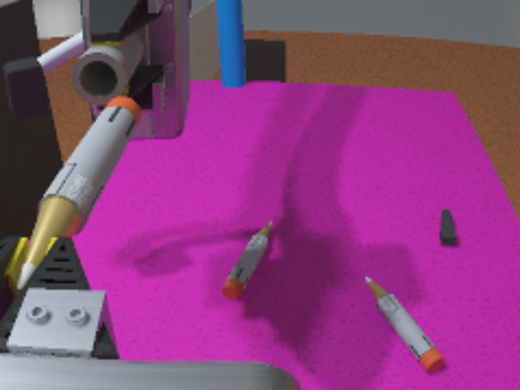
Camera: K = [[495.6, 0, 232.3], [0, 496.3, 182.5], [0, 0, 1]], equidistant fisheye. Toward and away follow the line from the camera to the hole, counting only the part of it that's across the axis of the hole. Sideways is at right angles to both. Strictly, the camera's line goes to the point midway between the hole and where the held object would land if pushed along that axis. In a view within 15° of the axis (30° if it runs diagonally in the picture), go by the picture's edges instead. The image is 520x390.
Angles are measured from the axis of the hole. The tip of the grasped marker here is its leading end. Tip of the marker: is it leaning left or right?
Right.
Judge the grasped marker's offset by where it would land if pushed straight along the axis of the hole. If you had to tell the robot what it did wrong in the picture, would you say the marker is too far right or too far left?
I'd say it's too far right.
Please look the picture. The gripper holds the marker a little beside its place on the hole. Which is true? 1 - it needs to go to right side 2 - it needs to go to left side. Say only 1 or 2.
2
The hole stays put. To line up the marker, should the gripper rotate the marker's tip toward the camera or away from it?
Rotate the tip 5° away from the camera.
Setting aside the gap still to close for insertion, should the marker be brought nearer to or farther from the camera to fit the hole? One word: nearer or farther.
nearer
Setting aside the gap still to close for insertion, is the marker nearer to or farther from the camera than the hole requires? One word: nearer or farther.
farther
